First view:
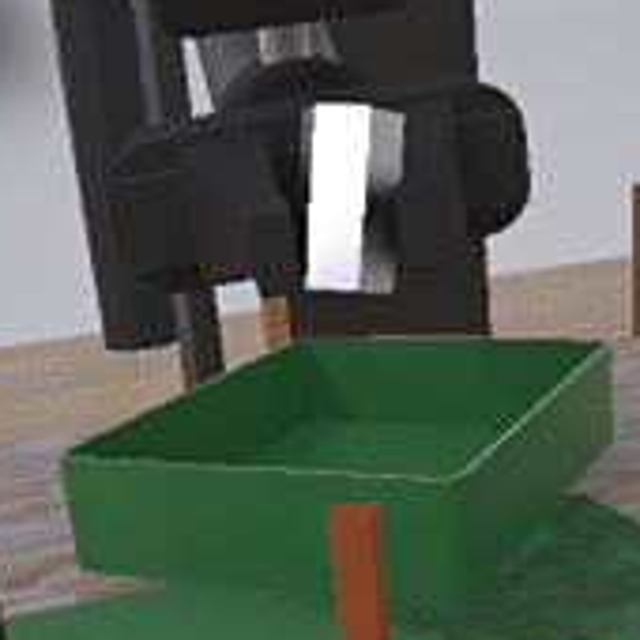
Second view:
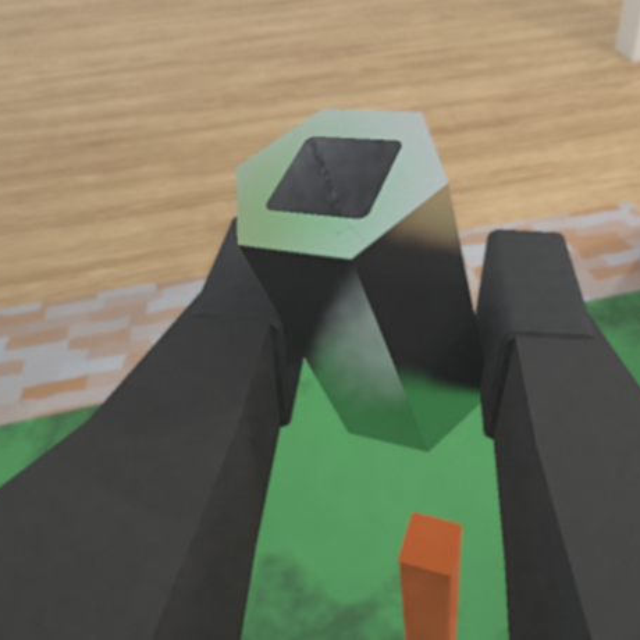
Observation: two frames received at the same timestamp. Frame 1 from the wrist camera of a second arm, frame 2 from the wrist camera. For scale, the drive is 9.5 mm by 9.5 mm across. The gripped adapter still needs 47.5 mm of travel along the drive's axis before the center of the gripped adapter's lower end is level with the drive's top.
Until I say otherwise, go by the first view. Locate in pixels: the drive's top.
(353, 511)
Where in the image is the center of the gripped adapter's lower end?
(342, 290)
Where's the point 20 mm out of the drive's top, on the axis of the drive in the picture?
(344, 422)
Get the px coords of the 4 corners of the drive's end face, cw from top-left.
(335, 504), (377, 503), (371, 518), (328, 519)
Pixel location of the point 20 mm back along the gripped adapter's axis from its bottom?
(348, 190)
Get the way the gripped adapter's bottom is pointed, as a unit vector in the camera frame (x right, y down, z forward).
[-0.07, 0.97, 0.21]
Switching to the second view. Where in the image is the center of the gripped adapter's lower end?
(411, 378)
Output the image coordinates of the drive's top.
(430, 542)
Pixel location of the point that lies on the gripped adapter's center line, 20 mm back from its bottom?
(374, 281)
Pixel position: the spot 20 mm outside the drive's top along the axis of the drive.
(430, 482)
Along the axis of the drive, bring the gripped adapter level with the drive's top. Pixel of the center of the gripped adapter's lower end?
(417, 552)
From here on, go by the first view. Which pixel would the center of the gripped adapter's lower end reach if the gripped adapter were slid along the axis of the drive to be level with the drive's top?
(362, 507)
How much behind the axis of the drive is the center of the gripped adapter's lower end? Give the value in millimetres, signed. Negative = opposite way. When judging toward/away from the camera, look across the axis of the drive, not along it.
2
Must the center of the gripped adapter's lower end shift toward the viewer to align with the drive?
Yes
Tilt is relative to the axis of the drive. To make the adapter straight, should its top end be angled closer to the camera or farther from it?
It should be angled closer to the camera.
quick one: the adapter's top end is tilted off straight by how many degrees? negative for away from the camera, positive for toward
-9°
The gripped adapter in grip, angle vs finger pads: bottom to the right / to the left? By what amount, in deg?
14° left
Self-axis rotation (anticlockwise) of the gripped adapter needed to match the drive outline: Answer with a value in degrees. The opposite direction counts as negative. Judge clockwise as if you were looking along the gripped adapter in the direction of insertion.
3
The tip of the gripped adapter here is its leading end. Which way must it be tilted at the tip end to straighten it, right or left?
right
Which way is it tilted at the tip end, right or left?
left
